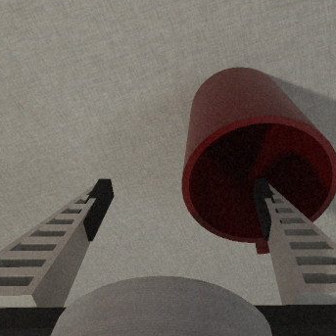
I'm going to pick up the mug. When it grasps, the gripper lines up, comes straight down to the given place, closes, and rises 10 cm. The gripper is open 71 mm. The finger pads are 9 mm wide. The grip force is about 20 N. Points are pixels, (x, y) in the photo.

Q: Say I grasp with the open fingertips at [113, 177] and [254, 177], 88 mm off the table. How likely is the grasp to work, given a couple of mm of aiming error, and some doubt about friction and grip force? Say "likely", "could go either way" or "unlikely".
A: likely
